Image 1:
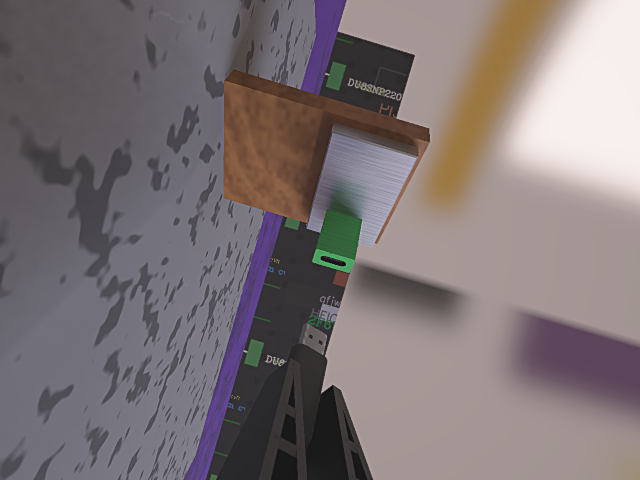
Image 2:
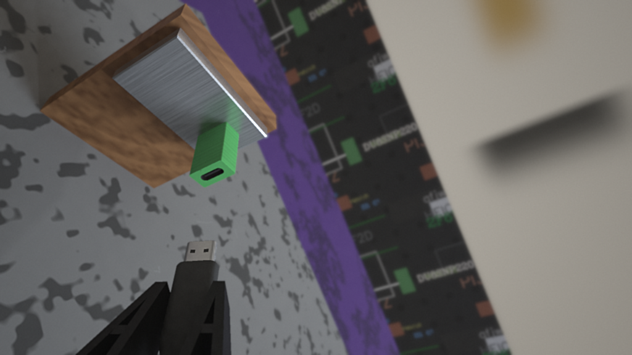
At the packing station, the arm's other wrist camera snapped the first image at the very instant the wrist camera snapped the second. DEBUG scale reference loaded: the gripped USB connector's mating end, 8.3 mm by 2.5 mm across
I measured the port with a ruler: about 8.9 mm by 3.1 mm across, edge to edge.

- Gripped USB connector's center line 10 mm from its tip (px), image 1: [307, 363]
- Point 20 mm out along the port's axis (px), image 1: [321, 313]
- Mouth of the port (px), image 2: [212, 174]
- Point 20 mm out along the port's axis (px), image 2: [204, 225]
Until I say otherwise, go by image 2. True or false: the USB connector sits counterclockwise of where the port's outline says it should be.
False.
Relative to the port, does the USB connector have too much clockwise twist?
Yes.
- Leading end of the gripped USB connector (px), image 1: [315, 330]
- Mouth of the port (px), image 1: [333, 261]
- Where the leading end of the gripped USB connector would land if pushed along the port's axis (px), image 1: [331, 262]
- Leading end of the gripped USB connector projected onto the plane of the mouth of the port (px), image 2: [213, 176]
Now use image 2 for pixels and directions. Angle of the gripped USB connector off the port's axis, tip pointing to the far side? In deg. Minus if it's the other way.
0.2
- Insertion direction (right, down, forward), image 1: [0.20, -0.71, 0.67]
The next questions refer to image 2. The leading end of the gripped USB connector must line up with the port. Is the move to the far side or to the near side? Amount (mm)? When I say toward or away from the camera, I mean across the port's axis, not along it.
1 mm to the near side
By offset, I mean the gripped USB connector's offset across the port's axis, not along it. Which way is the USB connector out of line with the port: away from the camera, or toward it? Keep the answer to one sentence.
It is out of line away from the camera.
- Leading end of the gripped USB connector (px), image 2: [202, 242]
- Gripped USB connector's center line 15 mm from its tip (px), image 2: [193, 293]
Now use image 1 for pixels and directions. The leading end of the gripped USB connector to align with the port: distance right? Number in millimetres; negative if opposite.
1
